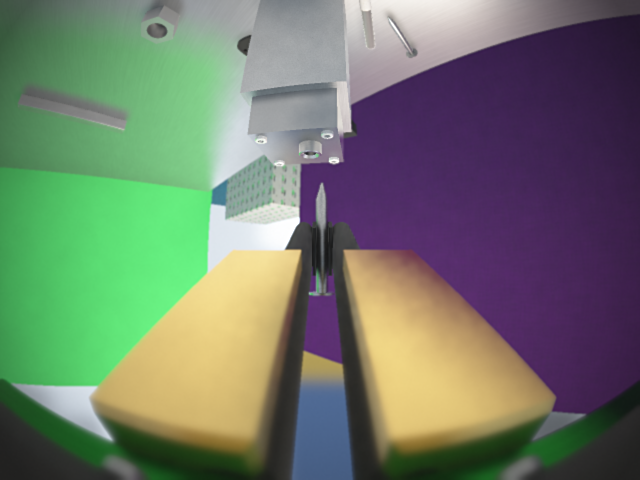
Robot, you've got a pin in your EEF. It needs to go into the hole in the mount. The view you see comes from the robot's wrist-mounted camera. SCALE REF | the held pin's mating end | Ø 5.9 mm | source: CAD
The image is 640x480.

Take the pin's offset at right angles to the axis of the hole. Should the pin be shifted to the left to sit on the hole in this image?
Yes

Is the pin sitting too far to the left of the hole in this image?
No

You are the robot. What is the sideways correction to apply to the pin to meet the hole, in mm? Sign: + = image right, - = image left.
-6.5 mm
